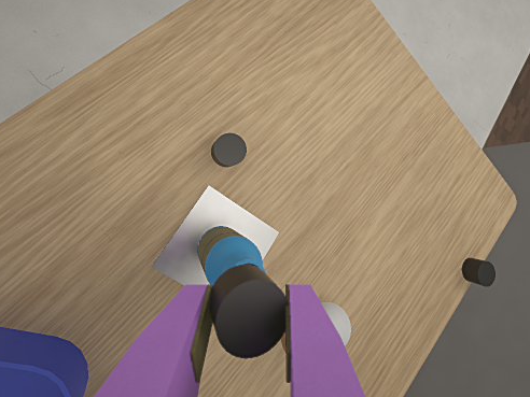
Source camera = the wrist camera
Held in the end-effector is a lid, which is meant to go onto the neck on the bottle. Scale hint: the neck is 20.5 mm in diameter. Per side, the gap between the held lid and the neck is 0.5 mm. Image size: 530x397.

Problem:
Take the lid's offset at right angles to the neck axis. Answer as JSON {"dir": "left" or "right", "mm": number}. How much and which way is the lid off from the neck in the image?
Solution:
{"dir": "left", "mm": 10.3}
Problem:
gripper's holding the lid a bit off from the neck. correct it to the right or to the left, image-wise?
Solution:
to the right
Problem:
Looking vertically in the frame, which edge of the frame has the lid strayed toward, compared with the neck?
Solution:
The top edge
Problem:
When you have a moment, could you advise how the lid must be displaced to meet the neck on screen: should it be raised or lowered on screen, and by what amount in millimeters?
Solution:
Lowered, 3.9 mm
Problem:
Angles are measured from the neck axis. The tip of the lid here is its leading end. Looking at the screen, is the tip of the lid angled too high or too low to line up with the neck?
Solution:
Too high
